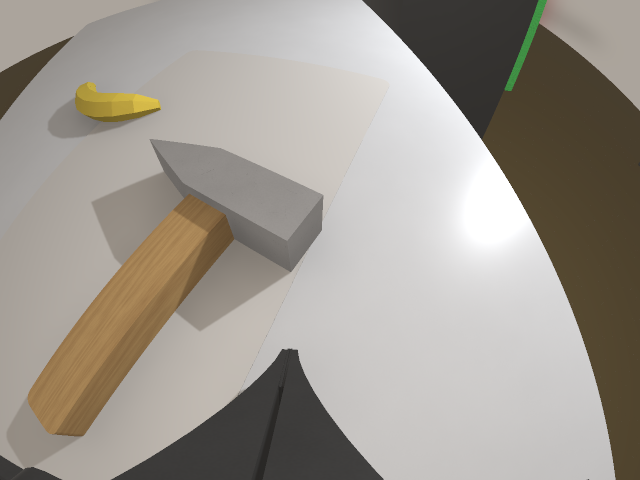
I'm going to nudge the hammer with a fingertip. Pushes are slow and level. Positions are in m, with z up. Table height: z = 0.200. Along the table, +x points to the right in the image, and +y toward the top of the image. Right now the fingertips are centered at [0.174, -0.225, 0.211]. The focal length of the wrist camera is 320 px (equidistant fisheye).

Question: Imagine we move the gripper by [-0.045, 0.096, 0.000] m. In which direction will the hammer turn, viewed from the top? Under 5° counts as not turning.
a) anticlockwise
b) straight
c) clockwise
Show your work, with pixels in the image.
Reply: The push goes from [290, 361] to [223, 193].
In the image, it goes mostly up.
The center of mass is at [225, 204]. Projected to the push's height, it's at [227, 209].
The push's line passes through the center of mass.
Pushing up, through the center of mass, slides it with almost no turn.
Answer: b
